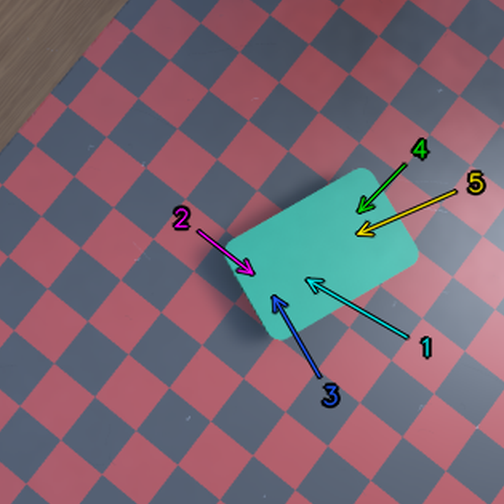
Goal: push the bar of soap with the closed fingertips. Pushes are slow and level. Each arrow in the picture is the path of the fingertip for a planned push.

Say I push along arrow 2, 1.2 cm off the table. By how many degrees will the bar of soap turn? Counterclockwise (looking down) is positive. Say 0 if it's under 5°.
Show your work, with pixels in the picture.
The push goes from (198, 231) to (252, 273).
In the picture, it goes mostly right.
The center of mass is at (318, 253).
The push's line passes below the center of mass.
Pushing right, below the center of mass, turns it counterclockwise.
Answer: 20
